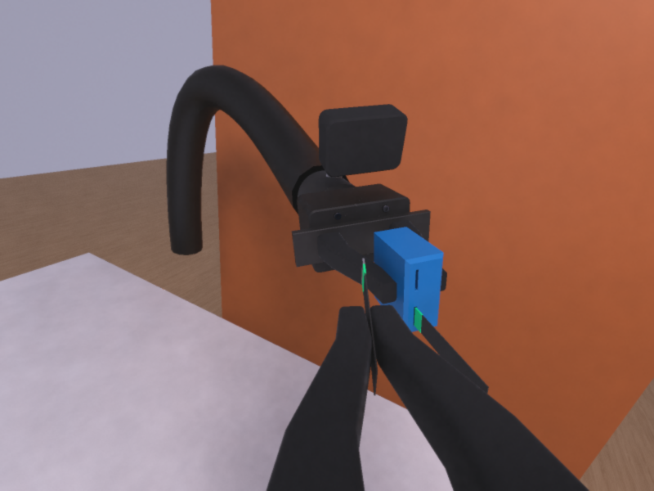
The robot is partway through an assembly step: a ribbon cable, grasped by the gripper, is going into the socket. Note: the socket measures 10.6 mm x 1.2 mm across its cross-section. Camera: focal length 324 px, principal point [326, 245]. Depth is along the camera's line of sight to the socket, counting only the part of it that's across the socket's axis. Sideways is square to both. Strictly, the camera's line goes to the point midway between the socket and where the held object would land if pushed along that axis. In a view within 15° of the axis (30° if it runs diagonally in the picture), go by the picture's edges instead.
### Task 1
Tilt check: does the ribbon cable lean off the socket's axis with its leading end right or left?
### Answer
Right
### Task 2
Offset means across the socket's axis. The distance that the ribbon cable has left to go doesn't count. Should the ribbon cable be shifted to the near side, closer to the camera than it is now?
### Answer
No
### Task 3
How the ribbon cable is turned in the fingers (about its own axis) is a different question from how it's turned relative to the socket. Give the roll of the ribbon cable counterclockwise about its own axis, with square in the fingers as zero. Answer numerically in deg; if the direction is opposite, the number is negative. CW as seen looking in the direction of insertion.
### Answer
0
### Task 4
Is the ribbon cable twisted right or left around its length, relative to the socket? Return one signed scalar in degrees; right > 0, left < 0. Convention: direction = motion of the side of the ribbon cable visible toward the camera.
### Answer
2
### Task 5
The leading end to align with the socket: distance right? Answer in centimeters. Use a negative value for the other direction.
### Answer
1.3
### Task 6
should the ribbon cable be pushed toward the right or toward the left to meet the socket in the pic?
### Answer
toward the right
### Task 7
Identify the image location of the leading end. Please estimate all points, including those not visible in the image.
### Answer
[362, 268]
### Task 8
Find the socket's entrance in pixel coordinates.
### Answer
[417, 280]
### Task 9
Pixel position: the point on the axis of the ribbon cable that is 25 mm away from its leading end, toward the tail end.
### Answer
[367, 311]
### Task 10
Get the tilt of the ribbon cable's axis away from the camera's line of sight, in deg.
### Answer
35
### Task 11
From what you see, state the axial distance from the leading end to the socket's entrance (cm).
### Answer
0.5
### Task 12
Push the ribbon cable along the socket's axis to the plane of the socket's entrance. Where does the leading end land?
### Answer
[358, 263]
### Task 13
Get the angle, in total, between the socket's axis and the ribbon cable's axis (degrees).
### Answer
18
